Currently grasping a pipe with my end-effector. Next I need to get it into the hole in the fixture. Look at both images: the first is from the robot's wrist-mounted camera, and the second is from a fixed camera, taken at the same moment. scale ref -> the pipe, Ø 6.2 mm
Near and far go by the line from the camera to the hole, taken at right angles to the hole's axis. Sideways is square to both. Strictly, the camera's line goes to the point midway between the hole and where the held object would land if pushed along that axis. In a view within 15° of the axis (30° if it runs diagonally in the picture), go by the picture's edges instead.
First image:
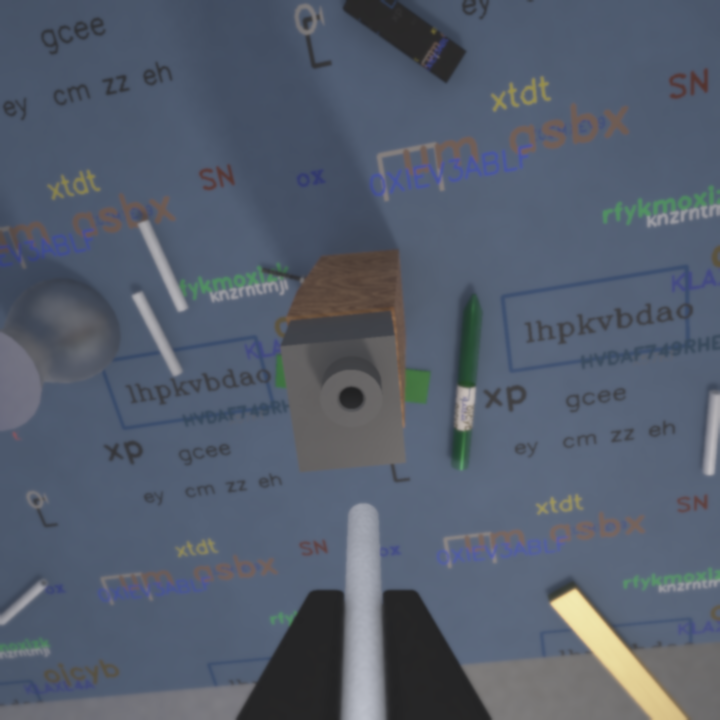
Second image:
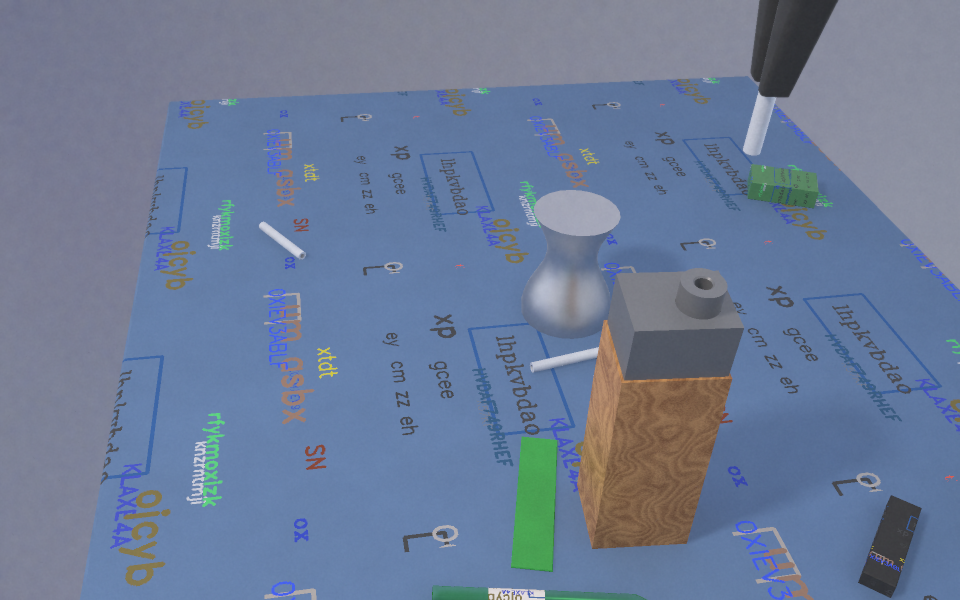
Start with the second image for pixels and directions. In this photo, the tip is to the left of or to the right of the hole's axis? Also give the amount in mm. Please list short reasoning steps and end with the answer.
Tip at x=751, y=150, hole at x=703, y=282
Gap along the axis ≈ 65.2 mm
Pushed straight in, it lands at x=712, y=288
Its miss has a component of 10.2 px to the right
Scale that way ≈ 2.53 px/mm
Offset = 10.2 / 2.53 = 4.0 mm
Final answer: right, 4.0 mm
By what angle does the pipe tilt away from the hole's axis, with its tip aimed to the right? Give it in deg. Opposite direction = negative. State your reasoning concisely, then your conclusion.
Tip at x=751, y=150
20 mm back along its center line: x=765, y=101
If it were straight, that would be at x=765, y=101
The difference has a component of 0.0 px to the right
At about 3.0 px/mm, that's 0.0 / 3.0 = 0.0 mm
Its rear end leans asin(0.0 / 20) = 0° that way
Final answer: 0
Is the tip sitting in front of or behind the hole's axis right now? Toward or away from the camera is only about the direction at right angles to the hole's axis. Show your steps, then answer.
The second image: tip at x=751, y=150, hole at x=703, y=282
The first image: tip at x=363, y=516, hole at x=351, y=398
Let g be the gap along the axis, d the offset away from the second image's camera, and s the offset to the right in the second image
s ≈ 4.0 mm
In the second image it looks 49.8 mm out along the axis: 0.79 g + 0.62 d = 49.8
In the first image it looks 3.4 mm across the axis (right is positive): -0.96 d + 0.29 s = 3.4
Solving: g = 64.9 mm, d = -2.3 mm
Final answer: in front
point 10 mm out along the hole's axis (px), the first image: x=350, y=413
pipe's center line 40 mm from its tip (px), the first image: x=363, y=682
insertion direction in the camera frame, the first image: [-0.01, -0.35, 0.94]
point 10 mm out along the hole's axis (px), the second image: x=709, y=263
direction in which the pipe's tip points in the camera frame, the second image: [-0.04, 0.75, 0.66]
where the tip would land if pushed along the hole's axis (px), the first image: x=363, y=389
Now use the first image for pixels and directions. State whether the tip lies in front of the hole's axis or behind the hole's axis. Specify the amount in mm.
in front, 3.1 mm
